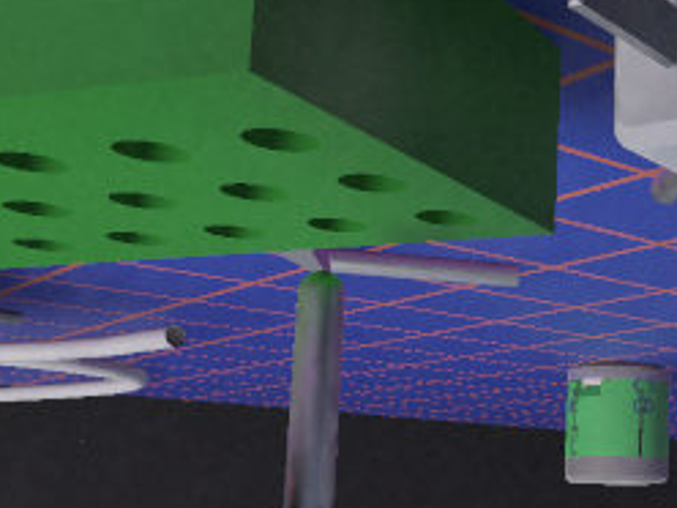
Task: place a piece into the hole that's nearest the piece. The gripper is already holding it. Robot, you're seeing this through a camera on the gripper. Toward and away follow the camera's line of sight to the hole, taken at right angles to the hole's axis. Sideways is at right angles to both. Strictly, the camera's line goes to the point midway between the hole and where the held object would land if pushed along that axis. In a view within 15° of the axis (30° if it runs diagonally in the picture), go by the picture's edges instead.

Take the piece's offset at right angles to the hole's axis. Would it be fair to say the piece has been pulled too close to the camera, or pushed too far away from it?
pulled
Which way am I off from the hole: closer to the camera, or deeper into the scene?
Closer to the camera.
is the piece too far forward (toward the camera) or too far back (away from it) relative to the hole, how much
too far forward, 2 mm
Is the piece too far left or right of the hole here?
left
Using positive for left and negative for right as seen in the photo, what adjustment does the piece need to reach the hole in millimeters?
-1 mm
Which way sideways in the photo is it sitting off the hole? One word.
left
